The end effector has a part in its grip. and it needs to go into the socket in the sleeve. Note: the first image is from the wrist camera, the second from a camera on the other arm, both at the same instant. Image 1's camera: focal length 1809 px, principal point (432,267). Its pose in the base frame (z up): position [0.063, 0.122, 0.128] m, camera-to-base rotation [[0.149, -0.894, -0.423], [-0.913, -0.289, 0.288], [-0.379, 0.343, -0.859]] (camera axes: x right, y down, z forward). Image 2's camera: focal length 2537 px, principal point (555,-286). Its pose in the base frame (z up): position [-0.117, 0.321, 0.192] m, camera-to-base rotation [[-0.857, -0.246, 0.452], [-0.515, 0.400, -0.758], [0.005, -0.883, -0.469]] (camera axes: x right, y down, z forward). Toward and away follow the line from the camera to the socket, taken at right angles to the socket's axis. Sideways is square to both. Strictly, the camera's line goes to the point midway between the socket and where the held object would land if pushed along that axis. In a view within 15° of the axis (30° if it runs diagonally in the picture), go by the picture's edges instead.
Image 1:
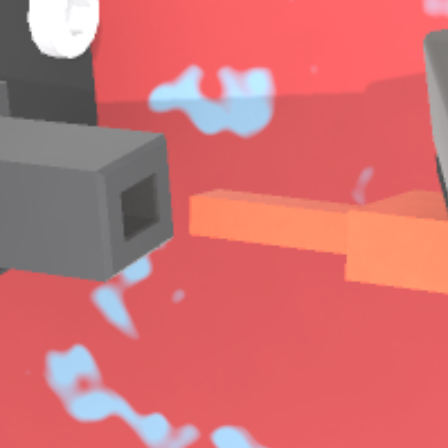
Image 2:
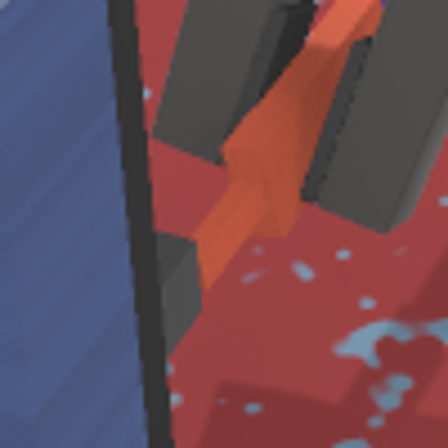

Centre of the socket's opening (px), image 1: (140,207)
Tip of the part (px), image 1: (202,211)
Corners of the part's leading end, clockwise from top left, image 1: (189,195), (216,188), (215,226), (188,234)
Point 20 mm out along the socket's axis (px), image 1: (415,240)
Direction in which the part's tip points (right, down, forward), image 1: [-0.93, -0.12, 0.36]
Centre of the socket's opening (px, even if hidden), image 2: (165,264)
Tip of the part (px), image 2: (191,274)
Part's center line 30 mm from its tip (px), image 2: (321,101)
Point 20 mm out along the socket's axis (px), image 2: (257,144)
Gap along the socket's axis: 3 mm
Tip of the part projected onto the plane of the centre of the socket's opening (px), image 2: (177,292)
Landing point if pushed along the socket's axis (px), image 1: (165,206)
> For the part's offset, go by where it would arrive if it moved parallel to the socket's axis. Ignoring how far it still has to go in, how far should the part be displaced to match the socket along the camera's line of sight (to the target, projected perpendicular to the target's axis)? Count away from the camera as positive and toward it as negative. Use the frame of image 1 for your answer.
-3 mm
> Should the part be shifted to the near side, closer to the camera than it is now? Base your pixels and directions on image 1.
Yes
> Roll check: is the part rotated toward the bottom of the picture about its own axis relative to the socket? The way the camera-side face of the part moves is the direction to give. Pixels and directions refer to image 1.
No
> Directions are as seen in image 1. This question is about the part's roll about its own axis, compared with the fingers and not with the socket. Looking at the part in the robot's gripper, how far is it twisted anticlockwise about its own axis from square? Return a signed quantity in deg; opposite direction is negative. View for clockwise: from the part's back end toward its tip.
-22
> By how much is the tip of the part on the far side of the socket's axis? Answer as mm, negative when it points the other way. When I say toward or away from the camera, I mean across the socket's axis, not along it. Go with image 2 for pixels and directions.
+2
